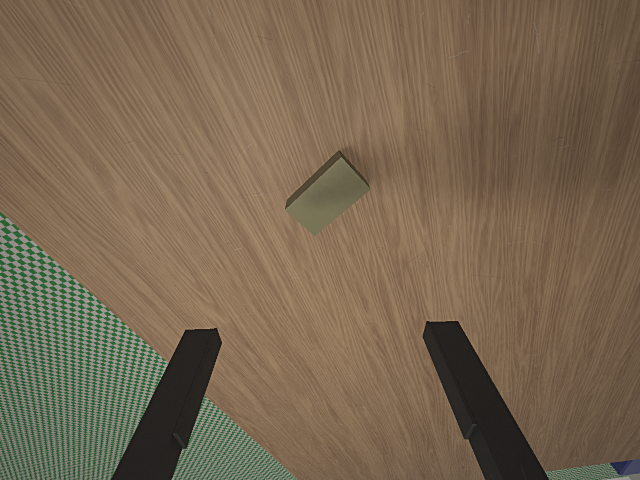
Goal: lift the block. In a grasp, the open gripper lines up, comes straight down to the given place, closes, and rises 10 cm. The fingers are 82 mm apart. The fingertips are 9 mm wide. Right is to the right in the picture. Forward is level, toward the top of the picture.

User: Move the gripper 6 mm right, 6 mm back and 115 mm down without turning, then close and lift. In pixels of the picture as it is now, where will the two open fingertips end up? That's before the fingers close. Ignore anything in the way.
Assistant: (273, 216) and (378, 212)

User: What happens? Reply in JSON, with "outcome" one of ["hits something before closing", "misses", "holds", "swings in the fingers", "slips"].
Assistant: {"outcome": "slips"}

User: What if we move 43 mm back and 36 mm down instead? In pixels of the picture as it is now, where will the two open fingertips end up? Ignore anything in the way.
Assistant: (252, 332) and (388, 327)

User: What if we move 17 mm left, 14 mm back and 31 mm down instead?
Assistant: (210, 304) and (366, 299)

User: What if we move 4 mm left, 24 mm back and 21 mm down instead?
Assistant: (233, 332) and (391, 327)

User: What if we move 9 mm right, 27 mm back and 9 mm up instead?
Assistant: (247, 393) and (438, 387)

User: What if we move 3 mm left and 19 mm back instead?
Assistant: (221, 364) and (407, 358)

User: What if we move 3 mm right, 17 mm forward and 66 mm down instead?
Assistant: (253, 220) and (395, 215)

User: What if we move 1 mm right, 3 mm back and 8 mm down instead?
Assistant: (228, 324) and (417, 318)
